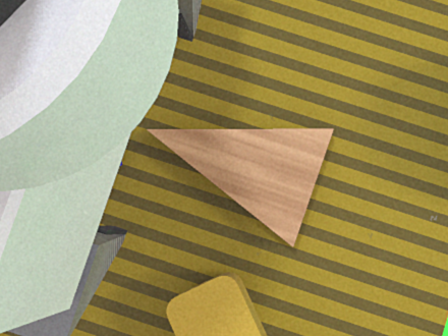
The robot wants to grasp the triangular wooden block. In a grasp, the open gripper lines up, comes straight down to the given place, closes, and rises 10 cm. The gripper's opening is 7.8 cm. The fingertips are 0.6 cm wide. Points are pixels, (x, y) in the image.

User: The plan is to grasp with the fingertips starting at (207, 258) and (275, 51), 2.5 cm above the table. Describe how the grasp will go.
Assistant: The fingers miss it, and close on air.
